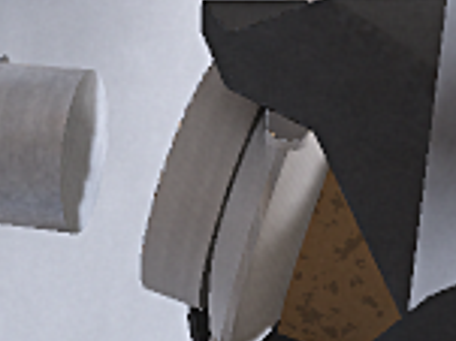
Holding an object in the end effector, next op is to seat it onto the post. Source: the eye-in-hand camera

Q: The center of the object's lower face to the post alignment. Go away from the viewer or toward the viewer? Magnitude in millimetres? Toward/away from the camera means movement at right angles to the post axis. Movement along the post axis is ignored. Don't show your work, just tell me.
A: 3.0 mm away
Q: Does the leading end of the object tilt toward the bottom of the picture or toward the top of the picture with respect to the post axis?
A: Up
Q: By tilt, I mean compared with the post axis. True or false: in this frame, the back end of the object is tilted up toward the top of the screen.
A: False
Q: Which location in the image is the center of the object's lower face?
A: (186, 171)
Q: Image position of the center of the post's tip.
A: (85, 152)
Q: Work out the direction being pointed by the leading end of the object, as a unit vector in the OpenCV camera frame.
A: [-0.91, -0.32, 0.26]
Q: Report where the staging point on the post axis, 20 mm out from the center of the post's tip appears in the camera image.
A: (227, 167)
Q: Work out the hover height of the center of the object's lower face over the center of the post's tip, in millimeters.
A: 15.0
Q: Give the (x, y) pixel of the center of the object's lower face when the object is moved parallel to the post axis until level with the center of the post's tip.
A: (78, 159)
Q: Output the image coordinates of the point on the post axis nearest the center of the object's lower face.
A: (191, 163)
